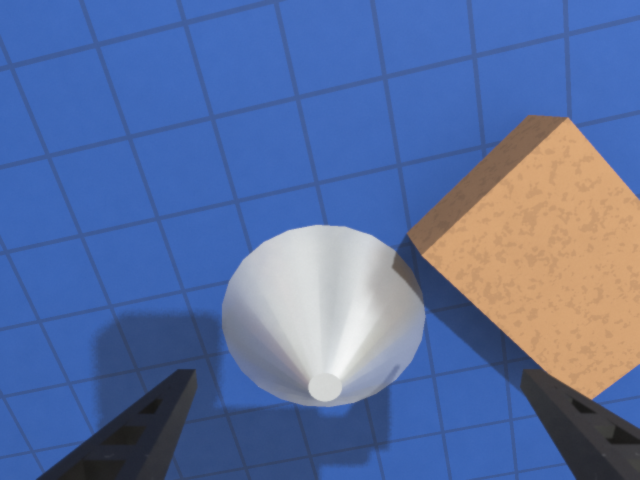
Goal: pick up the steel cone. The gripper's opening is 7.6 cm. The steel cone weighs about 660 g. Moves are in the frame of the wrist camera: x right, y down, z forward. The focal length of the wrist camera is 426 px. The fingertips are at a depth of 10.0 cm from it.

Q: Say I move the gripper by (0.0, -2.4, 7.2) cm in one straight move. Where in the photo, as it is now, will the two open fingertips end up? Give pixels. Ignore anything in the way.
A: (247, 261) and (435, 261)

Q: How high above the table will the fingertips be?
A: -0.6 cm

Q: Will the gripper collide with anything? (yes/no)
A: yes

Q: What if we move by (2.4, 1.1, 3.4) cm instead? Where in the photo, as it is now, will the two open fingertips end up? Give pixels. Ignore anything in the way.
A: (303, 379) and (545, 379)

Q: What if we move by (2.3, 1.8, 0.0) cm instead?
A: (297, 456) and (621, 456)
